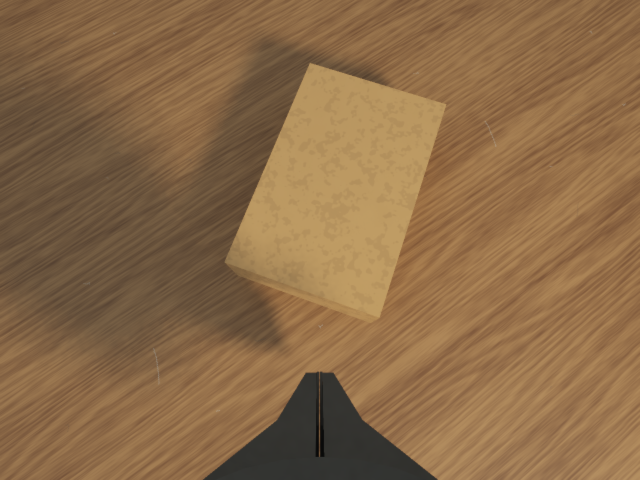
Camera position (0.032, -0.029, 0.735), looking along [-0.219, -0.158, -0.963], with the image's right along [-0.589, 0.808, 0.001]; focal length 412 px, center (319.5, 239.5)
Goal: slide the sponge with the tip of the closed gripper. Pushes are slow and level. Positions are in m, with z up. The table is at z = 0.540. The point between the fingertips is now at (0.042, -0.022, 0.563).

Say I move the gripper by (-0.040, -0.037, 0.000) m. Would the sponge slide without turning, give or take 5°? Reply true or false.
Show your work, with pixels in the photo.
The push goes from (319, 388) to (305, 255).
In the photo, it goes mostly up.
The center of mass is at (340, 191). Projected to the push's height, it's at (340, 184).
The push's line passes left of the center of mass.
Pushing up, left of the center of mass, turns it clockwise.
Answer: false

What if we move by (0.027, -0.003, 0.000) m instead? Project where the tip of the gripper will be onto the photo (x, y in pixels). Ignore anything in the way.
(270, 445)
